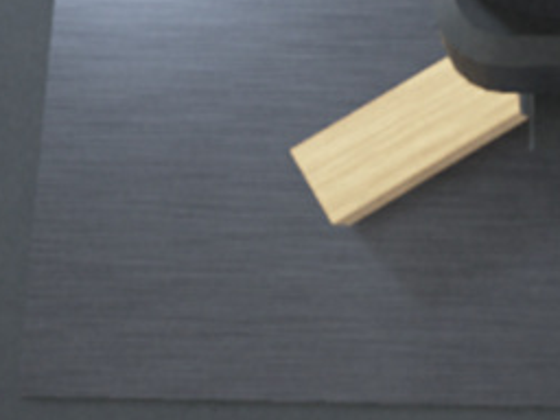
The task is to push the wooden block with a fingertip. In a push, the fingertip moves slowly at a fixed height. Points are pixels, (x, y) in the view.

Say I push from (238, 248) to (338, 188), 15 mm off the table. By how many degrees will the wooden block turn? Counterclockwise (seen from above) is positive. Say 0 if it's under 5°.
0
